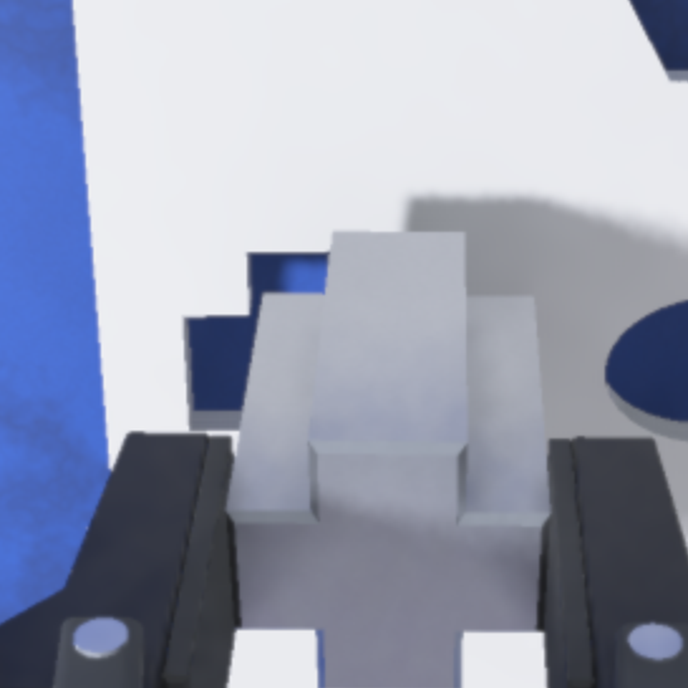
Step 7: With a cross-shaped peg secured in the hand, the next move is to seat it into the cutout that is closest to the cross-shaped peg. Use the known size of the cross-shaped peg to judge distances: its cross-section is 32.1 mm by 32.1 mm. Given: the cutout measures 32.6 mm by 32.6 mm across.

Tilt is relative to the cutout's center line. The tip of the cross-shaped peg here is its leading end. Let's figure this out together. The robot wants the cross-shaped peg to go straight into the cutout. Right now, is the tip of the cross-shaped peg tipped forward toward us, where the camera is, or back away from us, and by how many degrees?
Forward toward us, 10 degrees.
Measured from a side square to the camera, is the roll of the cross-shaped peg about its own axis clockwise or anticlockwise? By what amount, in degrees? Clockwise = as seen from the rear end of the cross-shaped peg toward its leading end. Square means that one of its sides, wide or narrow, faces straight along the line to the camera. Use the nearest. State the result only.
2° anticlockwise
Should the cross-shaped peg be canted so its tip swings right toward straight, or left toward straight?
Left
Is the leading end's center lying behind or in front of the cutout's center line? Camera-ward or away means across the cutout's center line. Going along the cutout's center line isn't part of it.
In front
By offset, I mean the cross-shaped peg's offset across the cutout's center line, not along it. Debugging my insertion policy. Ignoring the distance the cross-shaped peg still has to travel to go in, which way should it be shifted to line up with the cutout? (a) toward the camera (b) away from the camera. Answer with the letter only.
b
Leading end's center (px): (399, 346)
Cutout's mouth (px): (312, 373)
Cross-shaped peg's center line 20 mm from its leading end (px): (395, 438)
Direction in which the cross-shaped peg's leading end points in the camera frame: [0.00, -0.58, 0.81]
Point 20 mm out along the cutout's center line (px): (308, 436)
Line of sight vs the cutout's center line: 22°
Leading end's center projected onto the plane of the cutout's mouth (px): (398, 317)
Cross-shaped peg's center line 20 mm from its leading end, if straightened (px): (401, 411)
